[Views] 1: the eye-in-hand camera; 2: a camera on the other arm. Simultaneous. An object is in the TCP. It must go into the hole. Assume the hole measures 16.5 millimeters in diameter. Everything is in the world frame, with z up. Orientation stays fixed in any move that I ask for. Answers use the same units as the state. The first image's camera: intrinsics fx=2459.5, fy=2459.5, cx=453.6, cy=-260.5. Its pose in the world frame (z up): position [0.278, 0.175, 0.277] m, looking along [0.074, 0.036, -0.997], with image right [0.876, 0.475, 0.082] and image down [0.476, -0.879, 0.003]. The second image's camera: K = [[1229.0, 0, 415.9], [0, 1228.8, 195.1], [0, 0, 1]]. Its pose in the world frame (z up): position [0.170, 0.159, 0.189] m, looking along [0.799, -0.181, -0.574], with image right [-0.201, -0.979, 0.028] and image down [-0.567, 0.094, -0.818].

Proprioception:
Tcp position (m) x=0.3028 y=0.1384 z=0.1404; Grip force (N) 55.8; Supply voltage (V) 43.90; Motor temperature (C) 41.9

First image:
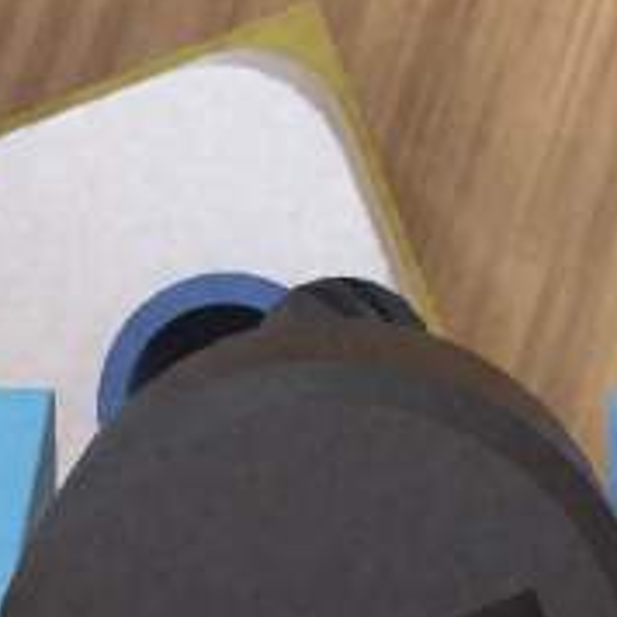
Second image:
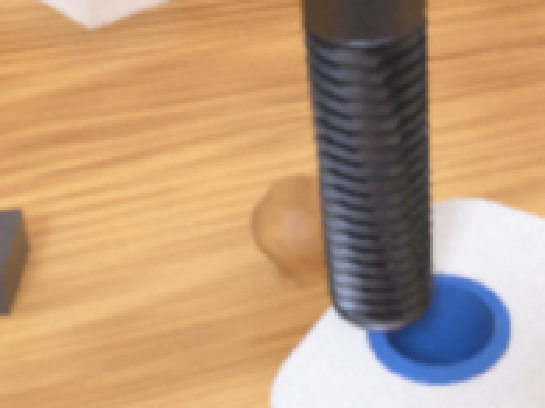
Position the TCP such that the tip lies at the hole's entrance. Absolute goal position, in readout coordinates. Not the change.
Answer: x=0.2955 y=0.1313 z=0.1401

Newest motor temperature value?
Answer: 41.9 C
